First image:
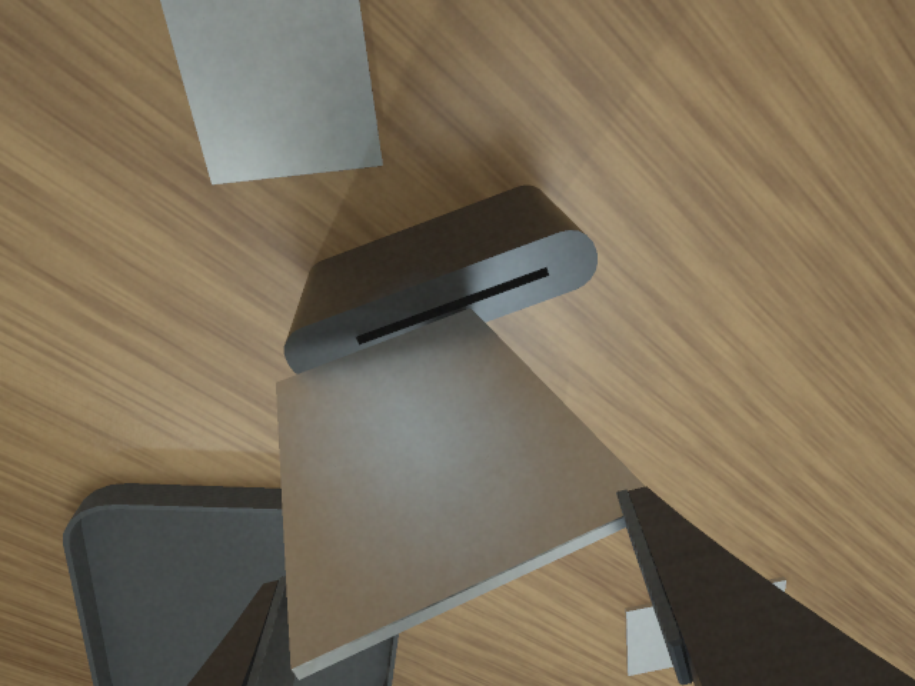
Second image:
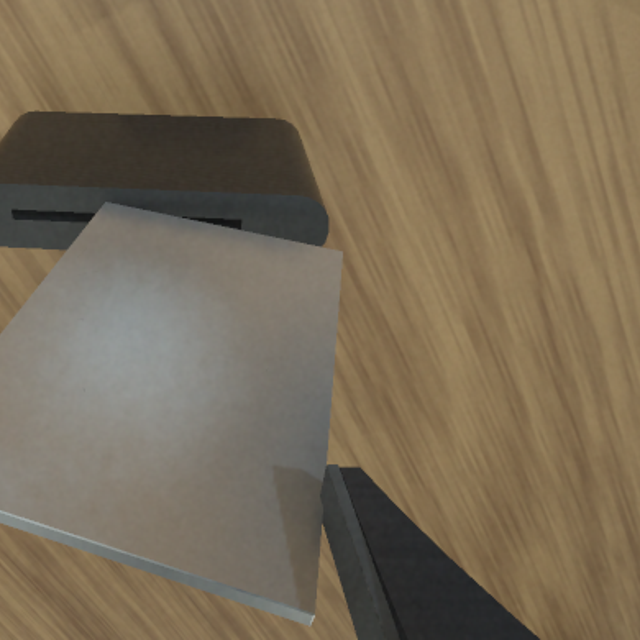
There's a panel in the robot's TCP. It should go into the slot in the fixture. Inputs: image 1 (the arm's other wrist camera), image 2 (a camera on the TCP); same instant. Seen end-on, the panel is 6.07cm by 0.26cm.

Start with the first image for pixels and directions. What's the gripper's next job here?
Tilt the panel's rear end 11 deg to the left and 3 deg further from the camera, pivoting on its tip. Turn it 4 deg anticlockwise, as seen from its rear end. Move the panel 23.1 mm to the right and 8.2 mm nearer to the camera. Then guide it straight in.
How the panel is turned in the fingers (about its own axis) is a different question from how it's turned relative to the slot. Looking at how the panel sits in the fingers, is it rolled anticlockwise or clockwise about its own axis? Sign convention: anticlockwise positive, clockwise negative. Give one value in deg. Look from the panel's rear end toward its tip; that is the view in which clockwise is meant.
-4
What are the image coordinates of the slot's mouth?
[451, 306]
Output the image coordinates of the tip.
[377, 347]
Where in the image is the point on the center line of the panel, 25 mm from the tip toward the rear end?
[394, 384]
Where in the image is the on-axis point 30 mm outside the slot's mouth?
[463, 353]
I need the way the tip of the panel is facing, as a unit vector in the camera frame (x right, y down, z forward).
[-0.29, -0.37, 0.88]
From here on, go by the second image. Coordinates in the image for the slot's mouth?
[125, 219]
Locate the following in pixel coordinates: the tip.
[219, 229]
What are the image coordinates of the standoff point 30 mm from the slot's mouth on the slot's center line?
[111, 279]
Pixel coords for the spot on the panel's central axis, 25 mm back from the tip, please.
[197, 280]
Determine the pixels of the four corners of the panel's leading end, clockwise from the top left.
[105, 201], [343, 251], [340, 260], [105, 210]
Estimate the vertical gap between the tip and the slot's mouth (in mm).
6.3
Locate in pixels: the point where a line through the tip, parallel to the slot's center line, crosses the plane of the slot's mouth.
[218, 218]
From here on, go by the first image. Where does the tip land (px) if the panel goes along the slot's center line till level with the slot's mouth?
[377, 338]
